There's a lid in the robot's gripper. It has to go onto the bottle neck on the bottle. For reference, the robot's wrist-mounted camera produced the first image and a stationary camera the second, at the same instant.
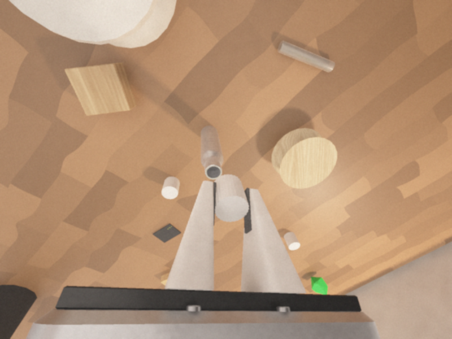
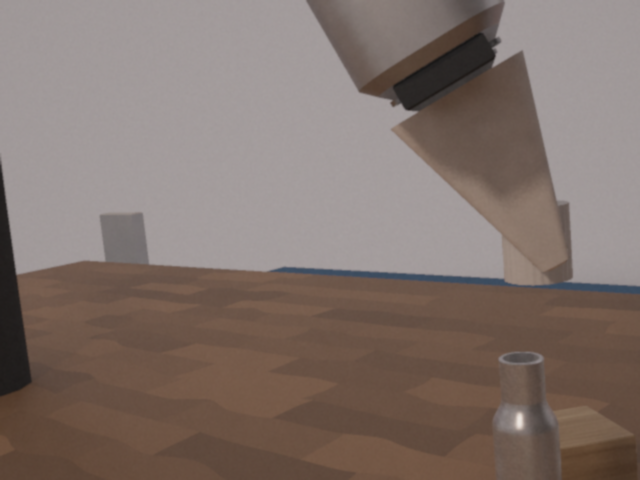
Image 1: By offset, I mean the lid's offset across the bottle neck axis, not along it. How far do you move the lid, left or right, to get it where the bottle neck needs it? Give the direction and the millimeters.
7.5 mm left
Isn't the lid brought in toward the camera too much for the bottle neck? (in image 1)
Yes
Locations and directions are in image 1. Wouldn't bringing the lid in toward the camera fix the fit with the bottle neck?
No
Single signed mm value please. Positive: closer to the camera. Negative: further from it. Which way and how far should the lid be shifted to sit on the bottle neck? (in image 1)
-3.1
